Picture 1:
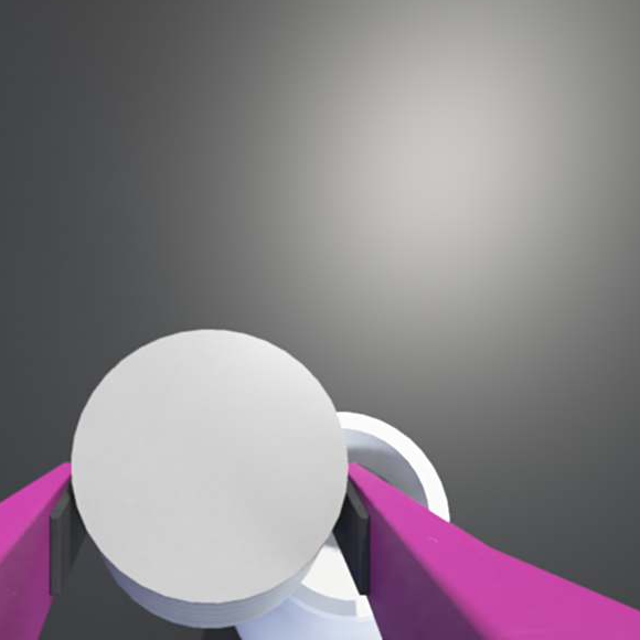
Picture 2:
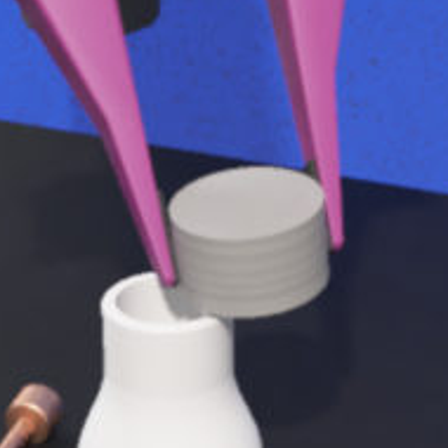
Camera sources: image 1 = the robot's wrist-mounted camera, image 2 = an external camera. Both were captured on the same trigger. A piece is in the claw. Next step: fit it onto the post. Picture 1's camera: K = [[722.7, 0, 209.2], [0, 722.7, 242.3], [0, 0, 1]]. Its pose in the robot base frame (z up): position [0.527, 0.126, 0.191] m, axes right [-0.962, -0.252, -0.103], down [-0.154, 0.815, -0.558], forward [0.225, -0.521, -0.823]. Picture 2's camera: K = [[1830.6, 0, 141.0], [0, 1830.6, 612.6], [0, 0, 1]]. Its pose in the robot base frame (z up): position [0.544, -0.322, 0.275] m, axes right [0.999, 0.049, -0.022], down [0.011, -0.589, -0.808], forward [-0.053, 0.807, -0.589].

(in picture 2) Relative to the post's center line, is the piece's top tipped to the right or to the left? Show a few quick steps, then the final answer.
Lower end at (253, 279)
20 mm back along its center line: (246, 207)
If it were straight, that would be at (254, 205)
The difference has a component of 7.7 px to the left
At about 4.1 px/mm, that's 7.7 / 4.1 = 1.9 mm
Its top leans asin(1.9 / 20) = 5° that way, so its lower end points to the right
So: Left

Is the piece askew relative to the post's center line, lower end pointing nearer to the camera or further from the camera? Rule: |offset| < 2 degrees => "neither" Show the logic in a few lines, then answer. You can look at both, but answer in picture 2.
Lower end at (253, 279)
20 mm back along its center line: (246, 207)
If it were straight, that would be at (254, 205)
The difference has a component of 1.6 px nearer to the camera
At about 1.68 px/mm, that's 1.6 / 1.68 = 1.0 mm
Its top leans asin(1.0 / 20) = 3° that way, so its lower end points further from the camera
So: Further

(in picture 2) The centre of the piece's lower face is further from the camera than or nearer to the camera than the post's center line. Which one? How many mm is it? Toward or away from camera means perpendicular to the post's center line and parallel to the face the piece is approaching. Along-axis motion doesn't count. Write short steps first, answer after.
Picture 2: lower end at (253, 279), post at (167, 299)
Picture 1: lower end at (209, 496), post at (344, 508)
Let g be the gap along the axis, d the offset away from picture 2's camera, and s the offset to the right in picture 2
s ≈ 21.3 mm
In picture 2 it looks 4.5 mm out along the axis: 0.9 g + 0.44 d - 0.01 s = 4.5
In picture 1 it looks -4.0 mm out along the axis: 0.25 g - 0.97 d - 0.06 s = -4.0
Solving: g = 3.4 mm, d = 3.7 mm
So: Further, 3.7 mm
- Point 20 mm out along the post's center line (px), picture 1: (352, 471)
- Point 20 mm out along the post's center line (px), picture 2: (166, 225)
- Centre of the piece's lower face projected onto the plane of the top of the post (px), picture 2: (252, 292)
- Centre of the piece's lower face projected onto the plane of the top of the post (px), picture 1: (211, 502)
